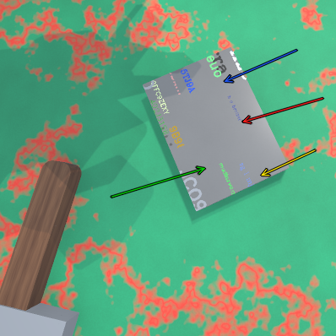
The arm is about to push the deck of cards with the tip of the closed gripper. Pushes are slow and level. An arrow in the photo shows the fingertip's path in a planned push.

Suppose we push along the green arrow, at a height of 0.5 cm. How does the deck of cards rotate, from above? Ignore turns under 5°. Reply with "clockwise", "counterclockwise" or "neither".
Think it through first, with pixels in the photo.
The push goes from (111, 196) to (204, 168).
In the photo, it goes mostly right.
The center of mass is at (215, 128).
The push's line passes below the center of mass.
Pushing right, below the center of mass, turns it counterclockwise.
Answer: counterclockwise
